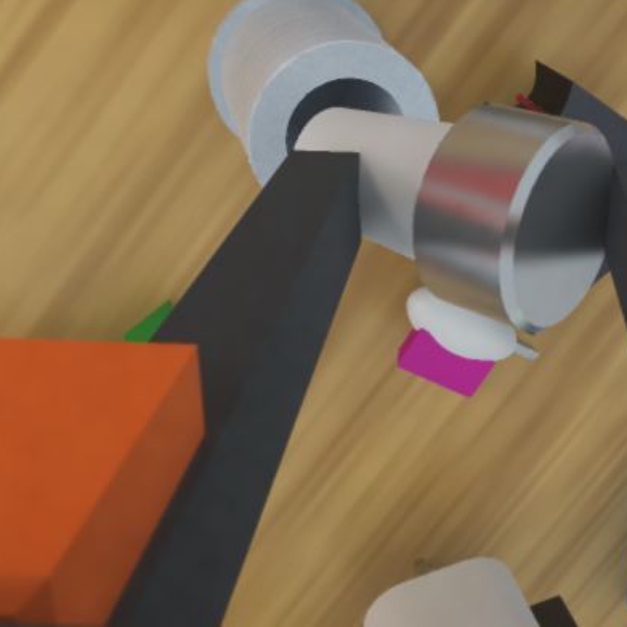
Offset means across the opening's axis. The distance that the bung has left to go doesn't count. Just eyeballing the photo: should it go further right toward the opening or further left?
It should go further right.
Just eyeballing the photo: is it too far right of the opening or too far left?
It's too far left.
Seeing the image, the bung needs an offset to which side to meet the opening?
The right
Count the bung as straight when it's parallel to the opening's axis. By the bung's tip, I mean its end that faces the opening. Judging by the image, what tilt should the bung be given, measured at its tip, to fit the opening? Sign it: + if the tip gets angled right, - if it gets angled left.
33.7°
